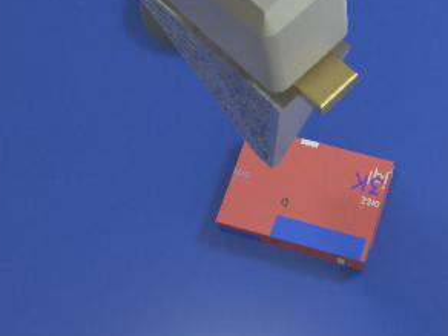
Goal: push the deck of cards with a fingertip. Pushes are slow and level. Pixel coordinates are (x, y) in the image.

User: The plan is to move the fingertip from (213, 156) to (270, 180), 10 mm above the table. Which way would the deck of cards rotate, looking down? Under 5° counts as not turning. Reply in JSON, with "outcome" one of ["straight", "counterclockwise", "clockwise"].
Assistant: {"outcome": "straight"}

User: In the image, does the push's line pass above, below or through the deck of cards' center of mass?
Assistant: Through it

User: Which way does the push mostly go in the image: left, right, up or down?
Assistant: right
